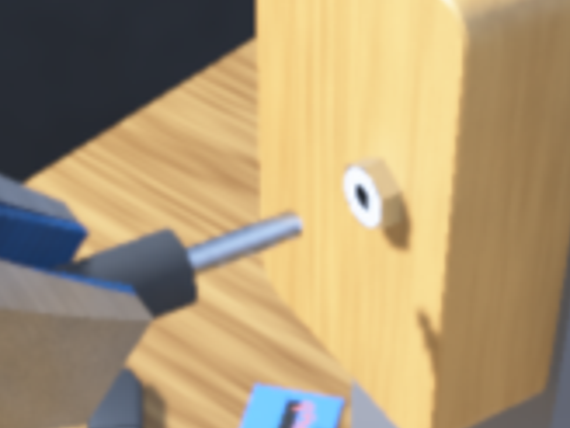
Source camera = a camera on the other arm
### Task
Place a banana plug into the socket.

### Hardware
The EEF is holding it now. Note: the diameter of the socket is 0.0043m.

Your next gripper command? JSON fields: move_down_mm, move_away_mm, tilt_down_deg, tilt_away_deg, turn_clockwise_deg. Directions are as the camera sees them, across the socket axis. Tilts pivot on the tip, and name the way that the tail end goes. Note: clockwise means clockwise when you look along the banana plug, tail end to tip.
{"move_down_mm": 0.0, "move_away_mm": 0.0, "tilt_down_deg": 1, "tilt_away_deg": -1, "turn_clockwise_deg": 0}
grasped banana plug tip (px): (298, 222)
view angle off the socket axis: 63.2°
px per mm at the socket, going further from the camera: 3.3
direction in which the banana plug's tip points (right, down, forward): [0.87, -0.32, 0.38]
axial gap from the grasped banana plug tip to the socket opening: 10.5 mm
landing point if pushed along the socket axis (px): (362, 197)
